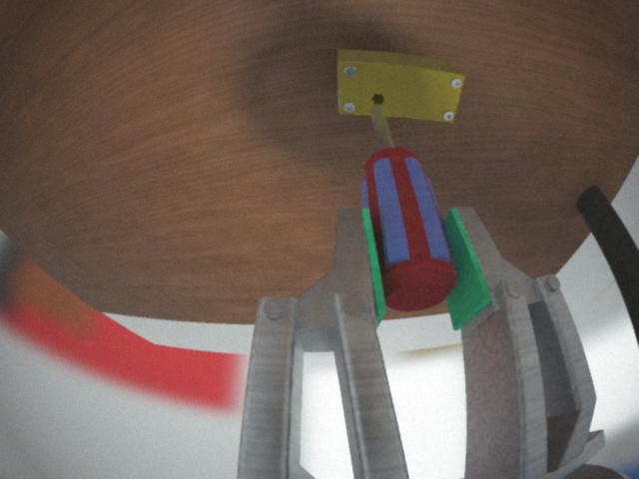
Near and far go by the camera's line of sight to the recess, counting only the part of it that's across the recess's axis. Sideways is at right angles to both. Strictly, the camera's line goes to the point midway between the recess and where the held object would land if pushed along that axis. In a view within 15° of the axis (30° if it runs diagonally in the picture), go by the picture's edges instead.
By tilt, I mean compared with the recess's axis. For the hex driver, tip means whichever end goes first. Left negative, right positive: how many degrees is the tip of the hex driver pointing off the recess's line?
2°
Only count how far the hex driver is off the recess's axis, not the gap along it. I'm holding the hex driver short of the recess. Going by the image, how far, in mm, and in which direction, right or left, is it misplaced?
3.5 mm, left
